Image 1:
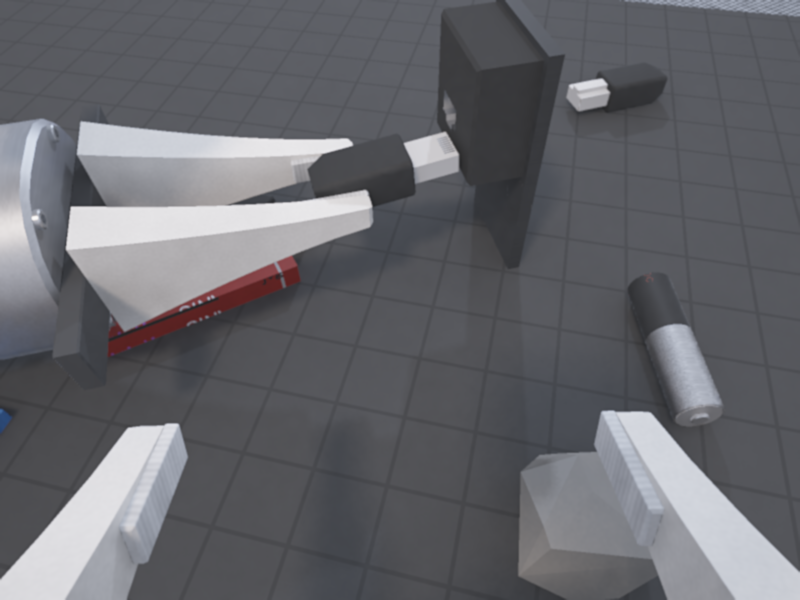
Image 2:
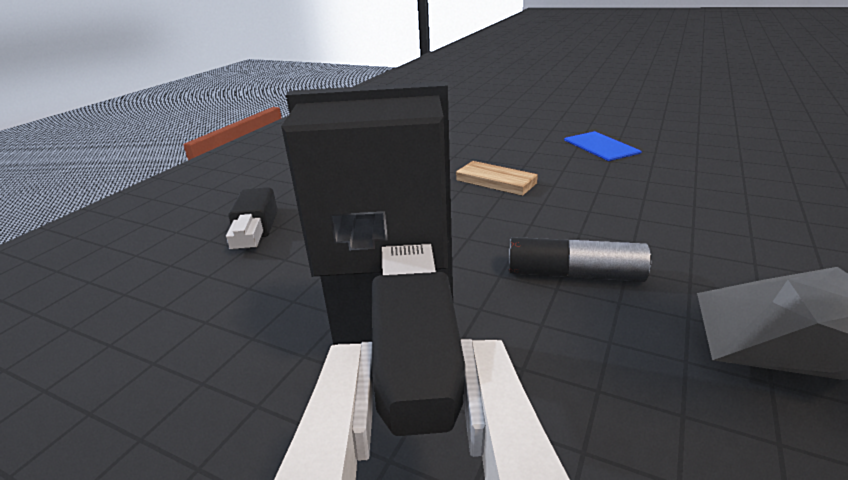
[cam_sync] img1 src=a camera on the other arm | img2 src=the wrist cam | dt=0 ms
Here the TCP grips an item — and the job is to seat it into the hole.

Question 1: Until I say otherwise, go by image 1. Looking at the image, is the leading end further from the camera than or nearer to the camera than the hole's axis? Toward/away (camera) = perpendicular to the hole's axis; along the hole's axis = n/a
Nearer
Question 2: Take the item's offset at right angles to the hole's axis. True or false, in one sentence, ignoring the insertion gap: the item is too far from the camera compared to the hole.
False, it is not too far from the camera.
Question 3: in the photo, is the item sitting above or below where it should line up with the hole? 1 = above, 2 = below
2
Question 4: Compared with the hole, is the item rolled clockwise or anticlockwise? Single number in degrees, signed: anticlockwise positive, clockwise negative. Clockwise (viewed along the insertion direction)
-2.2
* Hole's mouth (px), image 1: [449, 110]
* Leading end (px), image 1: [452, 151]
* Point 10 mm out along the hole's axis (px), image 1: [419, 115]
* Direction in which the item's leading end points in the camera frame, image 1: [0.95, -0.29, 0.11]
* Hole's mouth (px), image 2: [359, 227]
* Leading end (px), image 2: [406, 256]
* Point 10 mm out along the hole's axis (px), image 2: [355, 249]
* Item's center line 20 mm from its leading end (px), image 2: [412, 313]
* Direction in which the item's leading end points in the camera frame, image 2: [-0.09, -0.57, 0.82]
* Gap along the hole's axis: 2 mm
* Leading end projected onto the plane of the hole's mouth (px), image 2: [406, 251]
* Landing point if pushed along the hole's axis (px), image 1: [458, 150]
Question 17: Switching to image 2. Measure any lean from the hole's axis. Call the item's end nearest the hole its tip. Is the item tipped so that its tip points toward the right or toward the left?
Its tip points toward the left.
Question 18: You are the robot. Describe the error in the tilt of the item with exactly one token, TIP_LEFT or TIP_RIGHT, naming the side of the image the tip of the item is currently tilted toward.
TIP_LEFT
